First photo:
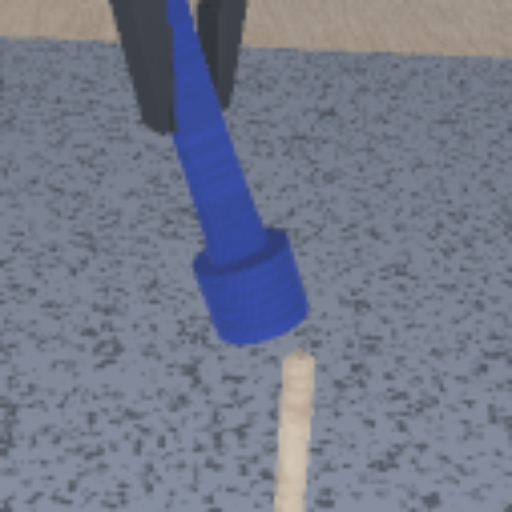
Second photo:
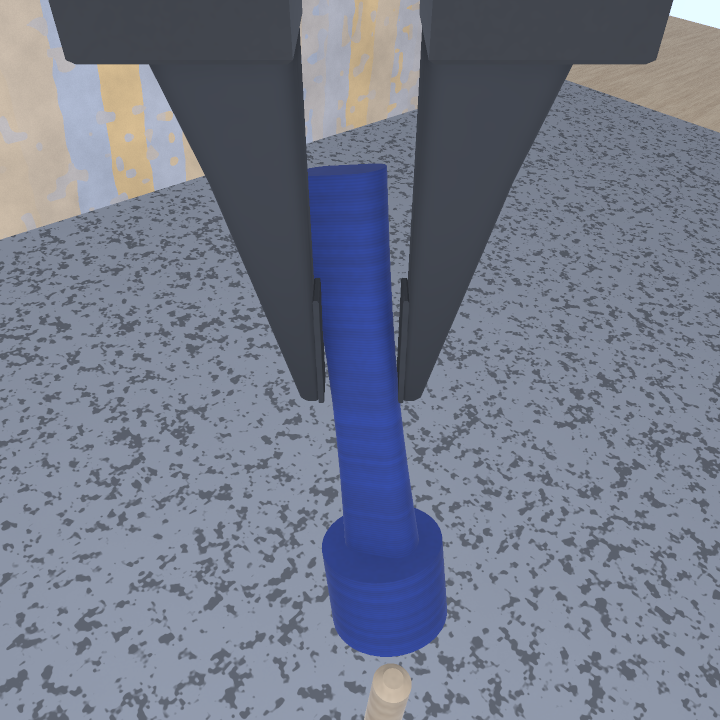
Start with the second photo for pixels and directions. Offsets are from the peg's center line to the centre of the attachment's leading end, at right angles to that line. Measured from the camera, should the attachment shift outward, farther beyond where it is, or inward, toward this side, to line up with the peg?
Inward
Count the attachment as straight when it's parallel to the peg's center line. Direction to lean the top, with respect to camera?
Toward the camera.
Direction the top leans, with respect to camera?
Away from the camera.
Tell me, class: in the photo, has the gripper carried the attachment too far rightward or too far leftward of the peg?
It has carried it too far leftward.
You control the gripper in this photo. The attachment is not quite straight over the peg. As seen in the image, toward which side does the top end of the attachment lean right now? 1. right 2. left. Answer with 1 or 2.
2
